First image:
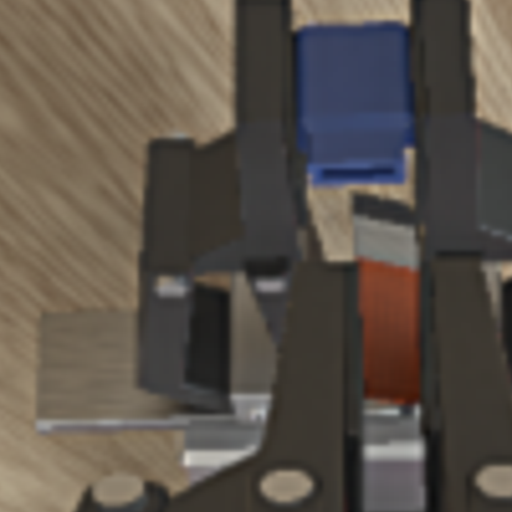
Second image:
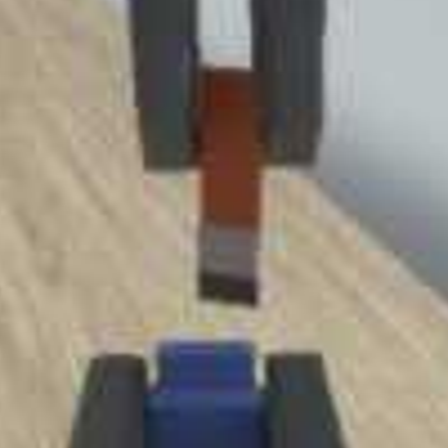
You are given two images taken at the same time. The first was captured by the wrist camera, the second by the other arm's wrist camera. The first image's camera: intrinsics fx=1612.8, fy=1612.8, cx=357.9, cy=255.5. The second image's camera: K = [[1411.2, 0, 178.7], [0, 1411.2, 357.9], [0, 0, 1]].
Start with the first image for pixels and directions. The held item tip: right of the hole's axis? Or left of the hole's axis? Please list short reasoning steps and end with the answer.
Tip at [381, 198], hole at [357, 173]
Gap along the axis ≈ 5.1 mm
Pushed straight in, it lands at [379, 165]
Its miss has a component of 22.7 px right
Scale that way ≈ 7.84 px/mm
Offset = 22.7 / 7.84 = 2.9 mm
So: right

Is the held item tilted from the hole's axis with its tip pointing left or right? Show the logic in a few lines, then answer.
Tip at [381, 198]
20 mm back along its center line: [392, 333]
If it were straight, that would be at [386, 333]
The difference has a component of 5.7 px right
At about 8.44 px/mm, that's 5.7 / 8.44 = 0.7 mm
Its rear end leans asin(0.7 / 20) = 2° that way, so its tip points left
So: left

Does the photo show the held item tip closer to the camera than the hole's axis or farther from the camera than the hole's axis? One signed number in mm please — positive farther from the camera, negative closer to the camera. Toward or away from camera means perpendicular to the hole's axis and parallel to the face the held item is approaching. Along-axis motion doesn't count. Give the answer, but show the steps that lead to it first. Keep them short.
The first image: tip at [381, 198], hole at [357, 173]
The second image: tip at [227, 303], hole at [205, 346]
Let g be the gap along the axis, d the offset away from the first image's camera, and s the offset to the right in the first image
s ≈ 2.9 mm
In the first image it looks 3.1 mm out along the axis: 0.8 g + 0.61 d - 0.01 s = 3.1
In the second image it looks 5.3 mm out along the axis: 0.95 g - 0.3 d = 5.3
Solving: g = 5.1 mm, d = -1.5 mm
So: -1.5
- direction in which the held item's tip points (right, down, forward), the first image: [-0.06, -0.82, 0.56]
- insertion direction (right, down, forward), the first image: [-0.03, -0.82, 0.57]
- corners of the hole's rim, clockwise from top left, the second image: [168, 344], [242, 343], [242, 347], [168, 348]
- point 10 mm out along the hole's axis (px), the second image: [204, 269]
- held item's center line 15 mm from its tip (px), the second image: [230, 186]
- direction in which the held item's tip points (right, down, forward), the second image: [-0.02, 0.95, 0.31]
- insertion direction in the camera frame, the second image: [0.02, 0.95, 0.31]
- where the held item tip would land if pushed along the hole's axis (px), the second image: [227, 342]
